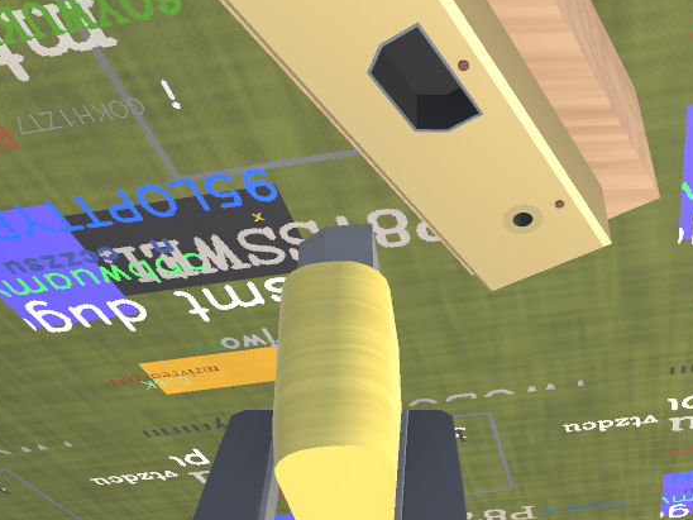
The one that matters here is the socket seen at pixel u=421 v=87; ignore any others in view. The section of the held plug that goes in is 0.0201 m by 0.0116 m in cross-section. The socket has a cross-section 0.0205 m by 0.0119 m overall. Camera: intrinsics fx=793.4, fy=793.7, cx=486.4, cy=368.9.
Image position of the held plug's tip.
(343, 270)
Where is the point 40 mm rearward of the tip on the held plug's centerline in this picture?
(342, 492)
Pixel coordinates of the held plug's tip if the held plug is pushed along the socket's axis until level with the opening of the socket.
(355, 124)
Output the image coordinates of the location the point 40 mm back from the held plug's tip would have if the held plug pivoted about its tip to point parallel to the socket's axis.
(325, 498)
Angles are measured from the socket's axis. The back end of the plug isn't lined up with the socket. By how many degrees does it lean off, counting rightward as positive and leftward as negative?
+3°
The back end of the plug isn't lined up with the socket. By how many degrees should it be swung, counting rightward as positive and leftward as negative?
-3°
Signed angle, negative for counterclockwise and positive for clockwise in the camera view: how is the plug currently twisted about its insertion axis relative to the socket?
30°
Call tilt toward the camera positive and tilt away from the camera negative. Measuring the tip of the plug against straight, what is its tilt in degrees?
-2°
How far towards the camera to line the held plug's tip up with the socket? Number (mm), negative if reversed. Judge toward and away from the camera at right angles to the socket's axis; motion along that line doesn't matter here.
+9
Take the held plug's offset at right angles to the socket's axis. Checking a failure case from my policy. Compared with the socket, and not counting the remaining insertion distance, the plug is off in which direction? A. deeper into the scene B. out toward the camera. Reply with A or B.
A
